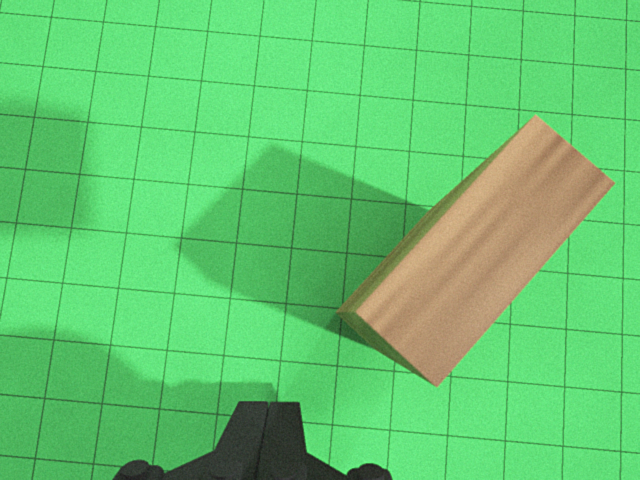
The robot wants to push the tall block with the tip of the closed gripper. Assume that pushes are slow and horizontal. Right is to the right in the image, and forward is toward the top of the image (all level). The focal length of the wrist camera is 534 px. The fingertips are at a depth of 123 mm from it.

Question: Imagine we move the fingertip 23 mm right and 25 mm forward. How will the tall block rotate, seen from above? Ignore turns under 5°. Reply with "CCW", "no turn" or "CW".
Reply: no turn
